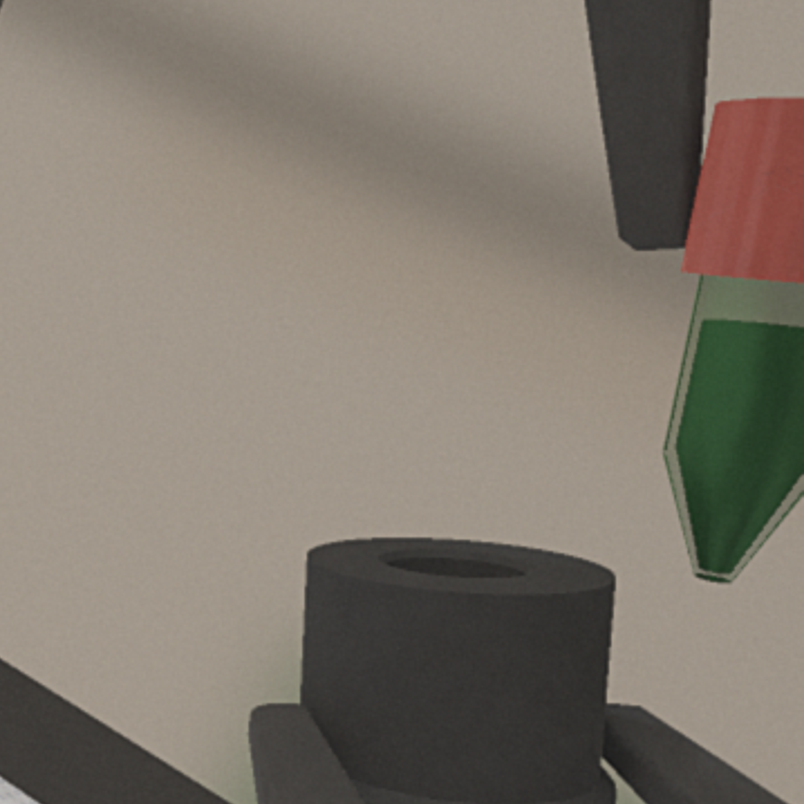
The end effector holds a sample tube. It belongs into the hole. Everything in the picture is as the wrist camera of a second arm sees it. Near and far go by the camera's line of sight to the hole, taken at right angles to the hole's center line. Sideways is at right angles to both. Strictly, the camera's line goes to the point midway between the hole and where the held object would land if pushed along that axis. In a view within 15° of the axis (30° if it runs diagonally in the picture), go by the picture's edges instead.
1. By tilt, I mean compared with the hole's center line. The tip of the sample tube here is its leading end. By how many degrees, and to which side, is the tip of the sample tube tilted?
6° to the left
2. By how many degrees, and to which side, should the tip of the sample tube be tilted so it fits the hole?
6° to the right
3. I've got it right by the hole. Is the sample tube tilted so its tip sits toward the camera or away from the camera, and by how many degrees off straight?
Tip away from the camera, 3°
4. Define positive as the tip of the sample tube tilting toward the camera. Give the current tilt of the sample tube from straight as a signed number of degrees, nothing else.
-3
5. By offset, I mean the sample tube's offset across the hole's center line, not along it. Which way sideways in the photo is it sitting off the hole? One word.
right
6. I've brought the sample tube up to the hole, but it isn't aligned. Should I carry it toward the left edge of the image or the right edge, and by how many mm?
The left edge, 22 mm
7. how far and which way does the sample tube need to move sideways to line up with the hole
22 mm left
